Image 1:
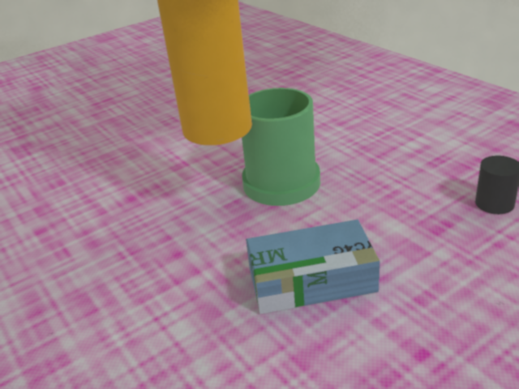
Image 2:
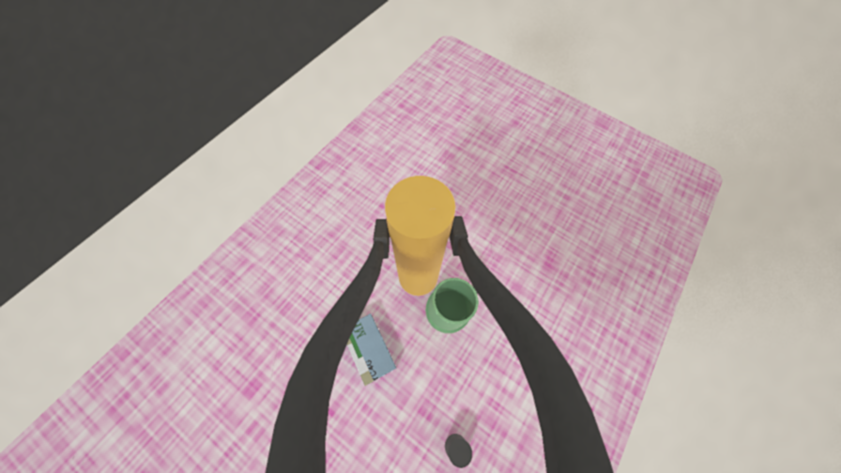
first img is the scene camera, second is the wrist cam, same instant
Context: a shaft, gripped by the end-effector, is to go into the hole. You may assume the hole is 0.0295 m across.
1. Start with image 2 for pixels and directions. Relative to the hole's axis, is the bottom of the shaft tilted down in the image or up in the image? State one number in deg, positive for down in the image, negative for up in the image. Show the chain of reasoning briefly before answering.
Bottom at [418, 276]
50 mm back along its center line: [418, 253]
If it were straight, that would be at [422, 252]
The difference has a component of 1.2 px down in the image
At about 1.63 px/mm, that's 1.2 / 1.63 = 0.7 mm
Its back end leans asin(0.7 / 50) = 1° that way, so its bottom points up in the image
Answer: -1
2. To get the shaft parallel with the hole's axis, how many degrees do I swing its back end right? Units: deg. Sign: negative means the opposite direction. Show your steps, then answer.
Bottom at [418, 276]
50 mm back along its center line: [418, 253]
If it were straight, that would be at [422, 252]
The difference has a component of 3.5 px left
At about 1.72 px/mm, that's 3.5 / 1.72 = 2.0 mm
Its back end leans asin(2.0 / 50) = 2° that way, so its bottom points right
Answer: +2
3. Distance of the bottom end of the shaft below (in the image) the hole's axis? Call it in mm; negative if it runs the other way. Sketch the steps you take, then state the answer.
Bottom at [418, 276], hole at [455, 300]
Gap along the axis ≈ 0.8 mm
Pushed straight in, it lands at [418, 276]
Its miss has a component of 23.4 px up in the image
Scale that way ≈ 1.38 px/mm
Offset = 23.4 / 1.38 = 17.0 mm
Answer: -17.0
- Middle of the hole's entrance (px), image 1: [275, 103]
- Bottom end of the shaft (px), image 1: [217, 126]
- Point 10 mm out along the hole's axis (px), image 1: [273, 81]
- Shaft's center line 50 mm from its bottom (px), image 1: [199, 6]
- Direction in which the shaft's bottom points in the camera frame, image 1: [0.09, 0.80, 0.60]
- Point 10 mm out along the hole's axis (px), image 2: [457, 297]
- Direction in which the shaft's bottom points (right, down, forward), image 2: [0.00, 0.39, 0.92]
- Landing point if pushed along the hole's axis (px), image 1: [217, 128]
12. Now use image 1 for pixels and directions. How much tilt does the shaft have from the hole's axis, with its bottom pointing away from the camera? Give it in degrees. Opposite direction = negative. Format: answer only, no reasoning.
+2
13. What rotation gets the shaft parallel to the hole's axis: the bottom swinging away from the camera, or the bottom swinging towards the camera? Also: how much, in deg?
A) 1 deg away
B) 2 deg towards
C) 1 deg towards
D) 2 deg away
B
